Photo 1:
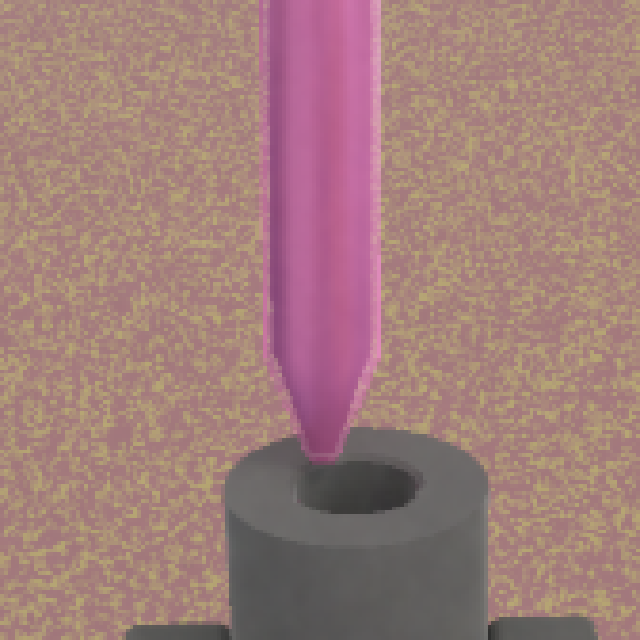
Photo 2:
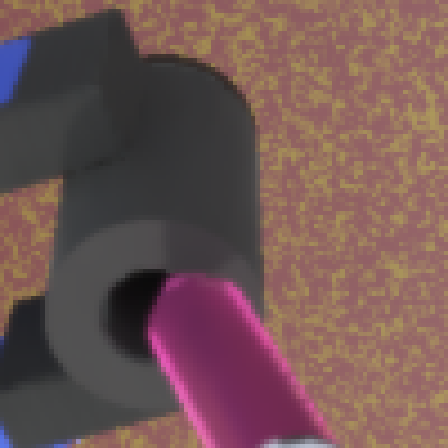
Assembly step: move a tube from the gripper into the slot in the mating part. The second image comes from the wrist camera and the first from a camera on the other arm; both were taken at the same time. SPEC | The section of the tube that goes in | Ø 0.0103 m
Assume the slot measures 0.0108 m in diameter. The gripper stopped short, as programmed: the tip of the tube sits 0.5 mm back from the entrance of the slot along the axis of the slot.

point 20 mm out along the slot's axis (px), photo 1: (350, 265)
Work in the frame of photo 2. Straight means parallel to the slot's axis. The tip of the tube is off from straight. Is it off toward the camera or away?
away
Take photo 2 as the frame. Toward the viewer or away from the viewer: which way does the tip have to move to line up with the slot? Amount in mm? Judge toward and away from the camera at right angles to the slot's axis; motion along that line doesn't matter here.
away, 4.1 mm
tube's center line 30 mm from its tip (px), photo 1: (320, 117)
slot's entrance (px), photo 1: (355, 483)
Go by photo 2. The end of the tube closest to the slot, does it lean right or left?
It leans left.
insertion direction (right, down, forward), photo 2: [-0.08, -0.45, 0.89]
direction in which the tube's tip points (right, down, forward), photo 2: [-0.33, -0.37, 0.87]
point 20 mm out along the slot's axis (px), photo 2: (150, 422)
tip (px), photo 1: (322, 460)
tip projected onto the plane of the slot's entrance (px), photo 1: (322, 465)
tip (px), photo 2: (177, 285)
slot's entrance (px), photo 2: (155, 316)
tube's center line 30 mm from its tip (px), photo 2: (256, 421)
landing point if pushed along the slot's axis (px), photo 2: (177, 283)
